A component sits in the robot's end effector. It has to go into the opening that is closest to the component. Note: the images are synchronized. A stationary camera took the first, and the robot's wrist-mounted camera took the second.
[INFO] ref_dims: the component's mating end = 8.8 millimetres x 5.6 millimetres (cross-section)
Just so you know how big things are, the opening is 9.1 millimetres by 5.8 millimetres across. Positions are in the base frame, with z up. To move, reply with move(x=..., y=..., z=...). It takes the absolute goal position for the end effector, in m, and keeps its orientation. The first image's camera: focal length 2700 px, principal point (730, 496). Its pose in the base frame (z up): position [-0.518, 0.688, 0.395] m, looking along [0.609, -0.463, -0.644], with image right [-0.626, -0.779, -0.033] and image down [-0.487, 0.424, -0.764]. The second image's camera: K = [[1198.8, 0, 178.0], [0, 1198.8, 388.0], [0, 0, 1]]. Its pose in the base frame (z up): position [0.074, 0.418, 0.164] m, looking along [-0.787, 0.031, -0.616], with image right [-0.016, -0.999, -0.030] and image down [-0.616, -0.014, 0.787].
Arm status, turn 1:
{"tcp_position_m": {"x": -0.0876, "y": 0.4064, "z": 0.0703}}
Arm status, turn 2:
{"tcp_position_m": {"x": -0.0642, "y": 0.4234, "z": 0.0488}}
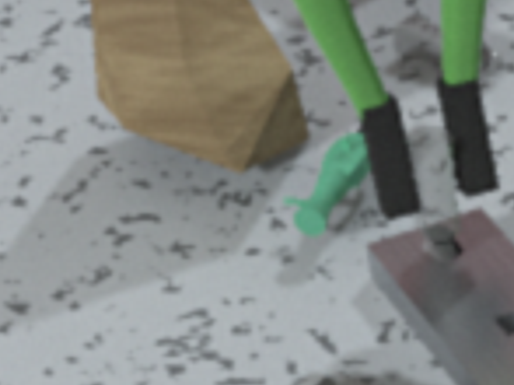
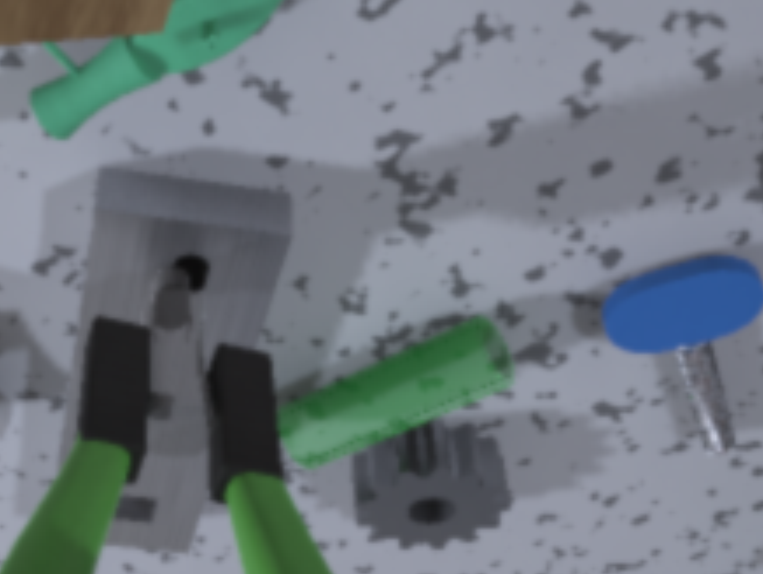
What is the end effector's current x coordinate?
-0.0642
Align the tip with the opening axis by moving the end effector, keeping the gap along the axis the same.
move(x=-0.0624, y=0.4203, z=0.0488)
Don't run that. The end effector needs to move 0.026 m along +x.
move(x=-0.0382, y=0.4234, z=0.0488)
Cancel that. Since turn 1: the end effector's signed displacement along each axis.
{"x": 0.0234, "y": 0.0170, "z": -0.0215}
